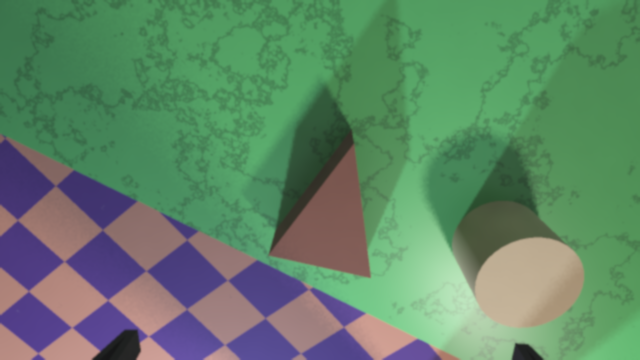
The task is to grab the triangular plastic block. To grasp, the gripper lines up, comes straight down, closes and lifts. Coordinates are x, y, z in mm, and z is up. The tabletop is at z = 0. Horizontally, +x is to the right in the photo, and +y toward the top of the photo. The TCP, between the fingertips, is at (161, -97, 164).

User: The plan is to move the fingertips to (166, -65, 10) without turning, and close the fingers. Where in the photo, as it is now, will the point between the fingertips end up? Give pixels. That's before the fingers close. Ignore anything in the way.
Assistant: (339, 116)

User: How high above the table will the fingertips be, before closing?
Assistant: 10 mm

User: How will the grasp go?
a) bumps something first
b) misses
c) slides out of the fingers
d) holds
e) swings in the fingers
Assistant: b

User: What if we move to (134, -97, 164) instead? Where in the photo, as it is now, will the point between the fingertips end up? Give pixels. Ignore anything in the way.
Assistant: (229, 345)

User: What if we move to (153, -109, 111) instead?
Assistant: (308, 277)
